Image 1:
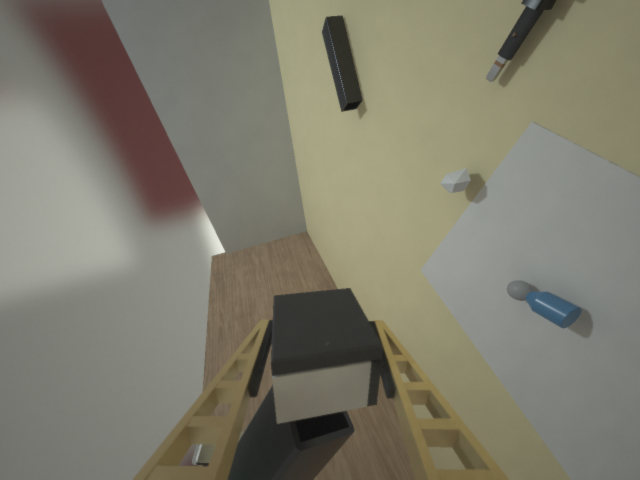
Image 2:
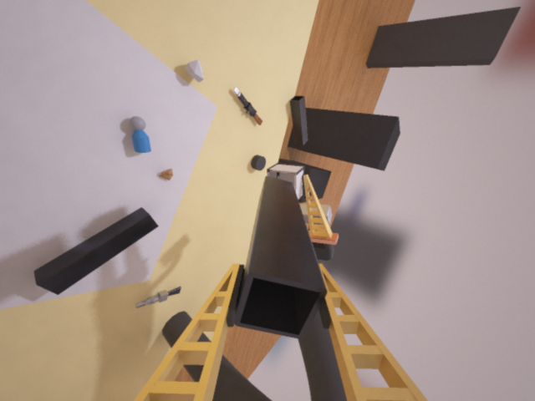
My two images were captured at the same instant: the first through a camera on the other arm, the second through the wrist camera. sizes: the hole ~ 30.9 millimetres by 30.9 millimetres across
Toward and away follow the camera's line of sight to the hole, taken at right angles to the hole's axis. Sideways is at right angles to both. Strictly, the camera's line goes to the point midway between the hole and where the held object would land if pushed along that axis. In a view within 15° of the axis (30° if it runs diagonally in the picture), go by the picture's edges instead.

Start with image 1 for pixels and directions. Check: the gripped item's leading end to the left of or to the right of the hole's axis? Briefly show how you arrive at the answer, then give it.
Tip at (315, 401), hole at (320, 369)
Gap along the axis ≈ 18.7 mm
Pushed straight in, it lands at (314, 370)
Its miss has a component of 5.3 px to the left
Scale that way ≈ 2.36 px/mm
Offset = 5.3 / 2.36 = 2.2 mm
Final answer: Left
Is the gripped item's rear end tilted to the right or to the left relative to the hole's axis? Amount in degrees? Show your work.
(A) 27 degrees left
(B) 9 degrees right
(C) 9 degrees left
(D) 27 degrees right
Tip at (315, 401)
50 mm back along its center line: (272, 461)
If it were straight, that would be at (316, 467)
The difference has a component of 43.7 px to the left
At about 1.92 px/mm, that's 43.7 / 1.92 = 22.8 mm
Its rear end leans asin(22.8 / 50) = 27° that way, so its tip points to the right
Final answer: A
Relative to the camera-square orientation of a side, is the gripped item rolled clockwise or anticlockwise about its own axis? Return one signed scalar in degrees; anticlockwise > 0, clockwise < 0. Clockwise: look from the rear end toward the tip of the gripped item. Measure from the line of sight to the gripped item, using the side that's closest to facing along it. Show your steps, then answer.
Across its tip, its midline runs from (304, 369) to (329, 441)
Square to the camera, that would run from (291, 375) to (341, 430)
So it's rolled about 31° anticlockwise
Final answer: 31
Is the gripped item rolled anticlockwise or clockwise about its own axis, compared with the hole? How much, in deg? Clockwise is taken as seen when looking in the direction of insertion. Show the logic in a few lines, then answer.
Across its tip, its midline runs from (304, 369) to (329, 441)
Matched to the hole, that would run from (311, 370) to (320, 442)
So it's rolled about 16° clockwise
Final answer: Clockwise, 16 degrees
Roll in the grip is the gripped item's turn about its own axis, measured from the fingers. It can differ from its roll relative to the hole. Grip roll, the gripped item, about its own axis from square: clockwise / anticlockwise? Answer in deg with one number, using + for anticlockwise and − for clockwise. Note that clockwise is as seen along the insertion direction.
-16
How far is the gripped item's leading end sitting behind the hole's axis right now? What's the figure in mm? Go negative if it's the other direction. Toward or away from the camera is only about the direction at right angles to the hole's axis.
-0.5
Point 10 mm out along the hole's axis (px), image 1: (320, 386)
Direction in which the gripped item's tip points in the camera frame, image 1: [0.45, -0.84, -0.30]
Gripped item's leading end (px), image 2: (275, 192)
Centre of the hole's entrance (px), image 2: (281, 185)
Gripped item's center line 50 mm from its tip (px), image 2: (276, 213)
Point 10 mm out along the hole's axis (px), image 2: (277, 189)
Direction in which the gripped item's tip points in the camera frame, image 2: [0.03, -0.38, 0.92]
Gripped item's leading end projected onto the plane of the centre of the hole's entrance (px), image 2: (283, 186)
